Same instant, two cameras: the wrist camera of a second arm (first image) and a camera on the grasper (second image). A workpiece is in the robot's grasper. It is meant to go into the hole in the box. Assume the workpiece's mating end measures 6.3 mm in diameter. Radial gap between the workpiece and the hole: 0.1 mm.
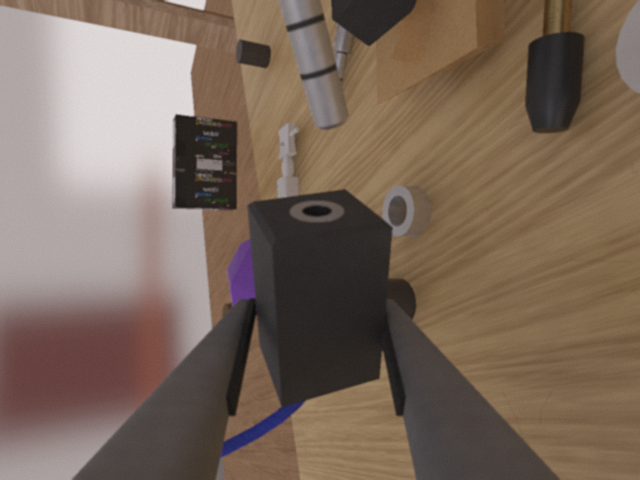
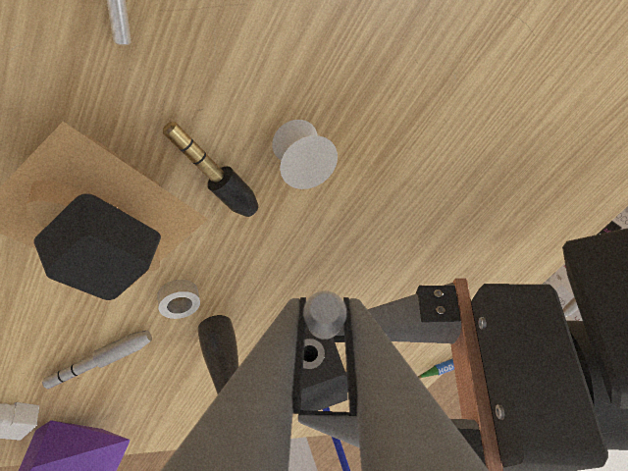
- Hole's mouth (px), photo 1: [316, 210]
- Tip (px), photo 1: [333, 125]
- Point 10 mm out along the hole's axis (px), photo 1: [316, 165]
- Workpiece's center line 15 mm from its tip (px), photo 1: [309, 35]
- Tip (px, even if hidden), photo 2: [324, 328]
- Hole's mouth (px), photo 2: [309, 353]
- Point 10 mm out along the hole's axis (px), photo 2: [307, 345]
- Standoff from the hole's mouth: 19.4 mm
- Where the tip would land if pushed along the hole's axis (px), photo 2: [326, 346]
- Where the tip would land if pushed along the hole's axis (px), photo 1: [331, 223]
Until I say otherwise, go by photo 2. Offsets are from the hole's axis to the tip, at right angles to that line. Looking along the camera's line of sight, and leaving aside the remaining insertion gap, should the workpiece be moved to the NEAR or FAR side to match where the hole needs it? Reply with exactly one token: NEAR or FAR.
NEAR
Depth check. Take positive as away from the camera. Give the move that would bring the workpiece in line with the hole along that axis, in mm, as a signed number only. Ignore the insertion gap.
-1.4
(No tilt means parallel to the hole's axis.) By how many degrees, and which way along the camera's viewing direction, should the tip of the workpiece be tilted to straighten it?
16° toward the camera
